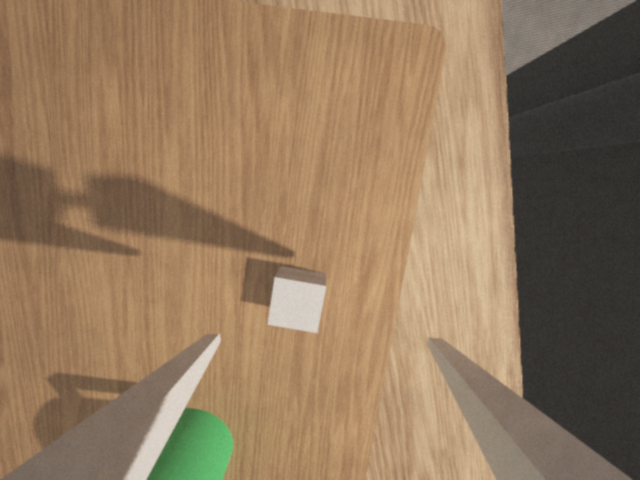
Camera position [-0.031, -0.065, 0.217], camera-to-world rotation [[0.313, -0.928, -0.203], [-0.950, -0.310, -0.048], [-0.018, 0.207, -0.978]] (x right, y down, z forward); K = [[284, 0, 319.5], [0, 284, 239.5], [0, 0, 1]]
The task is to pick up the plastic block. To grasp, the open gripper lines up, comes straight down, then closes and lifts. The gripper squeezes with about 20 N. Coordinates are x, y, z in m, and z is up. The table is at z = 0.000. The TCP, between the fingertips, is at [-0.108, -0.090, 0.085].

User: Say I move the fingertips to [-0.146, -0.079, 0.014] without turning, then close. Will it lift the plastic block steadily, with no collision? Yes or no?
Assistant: No
